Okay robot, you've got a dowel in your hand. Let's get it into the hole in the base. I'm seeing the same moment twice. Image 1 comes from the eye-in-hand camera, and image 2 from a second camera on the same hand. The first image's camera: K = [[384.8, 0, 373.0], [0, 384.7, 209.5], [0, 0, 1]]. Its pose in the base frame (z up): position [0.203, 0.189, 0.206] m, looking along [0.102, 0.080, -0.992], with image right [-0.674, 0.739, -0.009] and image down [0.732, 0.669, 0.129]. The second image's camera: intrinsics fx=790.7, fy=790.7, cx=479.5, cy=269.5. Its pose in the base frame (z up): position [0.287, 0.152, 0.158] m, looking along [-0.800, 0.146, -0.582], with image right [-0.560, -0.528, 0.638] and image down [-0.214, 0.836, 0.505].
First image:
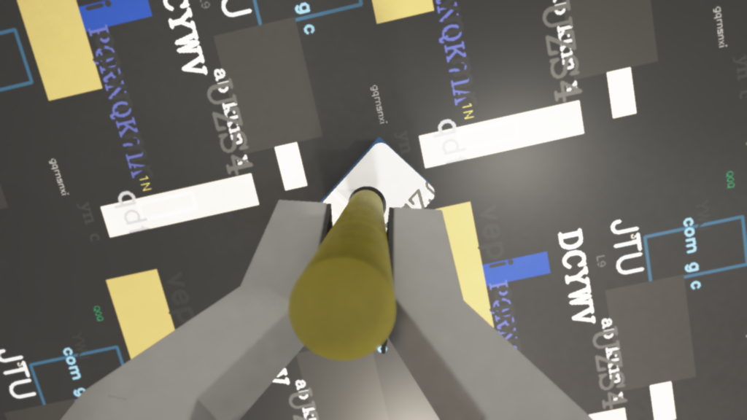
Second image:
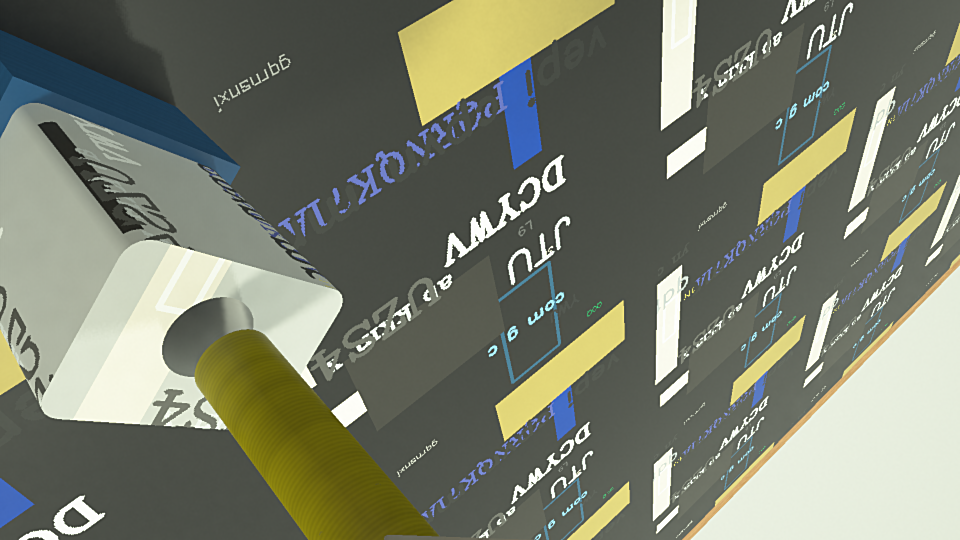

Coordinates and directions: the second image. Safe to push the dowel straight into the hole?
Yes. It's lined up and straight, so push it straight in.

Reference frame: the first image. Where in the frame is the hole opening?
[366, 205]

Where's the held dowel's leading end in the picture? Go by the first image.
[365, 206]

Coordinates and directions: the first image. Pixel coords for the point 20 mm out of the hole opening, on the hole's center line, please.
[365, 213]

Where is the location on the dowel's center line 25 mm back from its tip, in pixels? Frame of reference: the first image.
[363, 218]

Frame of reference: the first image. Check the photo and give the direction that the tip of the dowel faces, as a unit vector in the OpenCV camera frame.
[0.01, -0.13, 0.99]

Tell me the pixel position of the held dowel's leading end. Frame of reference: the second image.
[234, 363]

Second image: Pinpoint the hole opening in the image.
[209, 337]

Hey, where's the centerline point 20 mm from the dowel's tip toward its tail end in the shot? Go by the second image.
[309, 458]

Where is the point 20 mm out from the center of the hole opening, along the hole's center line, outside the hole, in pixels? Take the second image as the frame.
[279, 425]

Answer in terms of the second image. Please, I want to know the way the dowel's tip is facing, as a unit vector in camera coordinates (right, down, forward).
[-0.64, -0.51, 0.58]

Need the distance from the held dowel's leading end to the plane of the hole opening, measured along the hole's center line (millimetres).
7 mm

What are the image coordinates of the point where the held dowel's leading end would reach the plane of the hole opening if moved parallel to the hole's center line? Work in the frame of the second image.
[211, 335]

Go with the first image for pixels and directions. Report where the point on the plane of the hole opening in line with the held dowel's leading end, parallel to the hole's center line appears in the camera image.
[366, 204]

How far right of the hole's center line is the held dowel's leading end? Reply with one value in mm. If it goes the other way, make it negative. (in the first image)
0
